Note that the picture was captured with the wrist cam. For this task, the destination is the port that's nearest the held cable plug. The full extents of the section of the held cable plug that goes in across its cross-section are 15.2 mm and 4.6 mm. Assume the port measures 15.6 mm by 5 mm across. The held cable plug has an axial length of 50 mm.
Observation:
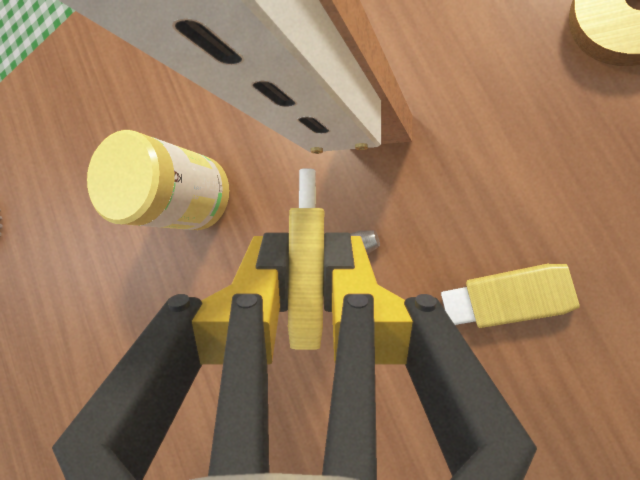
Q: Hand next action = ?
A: Turn the held cable plug 21° counterclockwise, as seen from its tail end. Shift the held cable plug 1.7 mm right and 4.4 mm towards the camera. Then guide it straight in.

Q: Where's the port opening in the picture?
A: (314, 125)

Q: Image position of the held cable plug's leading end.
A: (308, 173)

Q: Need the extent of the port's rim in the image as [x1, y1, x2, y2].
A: [298, 117, 329, 133]

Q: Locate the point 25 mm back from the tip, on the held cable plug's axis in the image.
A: (307, 256)

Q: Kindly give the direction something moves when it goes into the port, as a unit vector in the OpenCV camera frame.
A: [0.01, -1.00, 0.03]

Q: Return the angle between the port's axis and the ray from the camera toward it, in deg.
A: 73

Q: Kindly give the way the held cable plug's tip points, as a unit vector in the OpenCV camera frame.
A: [0.01, -1.00, 0.03]

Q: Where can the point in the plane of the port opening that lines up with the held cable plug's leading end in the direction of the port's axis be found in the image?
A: (308, 130)

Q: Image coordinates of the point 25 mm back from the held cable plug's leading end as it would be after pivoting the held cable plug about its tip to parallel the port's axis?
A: (307, 256)
